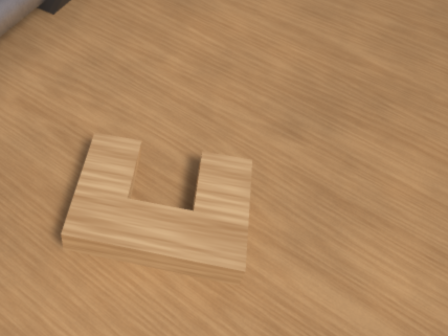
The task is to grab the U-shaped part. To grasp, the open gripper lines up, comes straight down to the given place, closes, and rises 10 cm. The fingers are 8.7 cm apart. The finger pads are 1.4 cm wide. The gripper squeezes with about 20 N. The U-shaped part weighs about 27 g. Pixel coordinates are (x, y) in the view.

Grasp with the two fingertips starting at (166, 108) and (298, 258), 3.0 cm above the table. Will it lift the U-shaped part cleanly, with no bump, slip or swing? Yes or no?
No
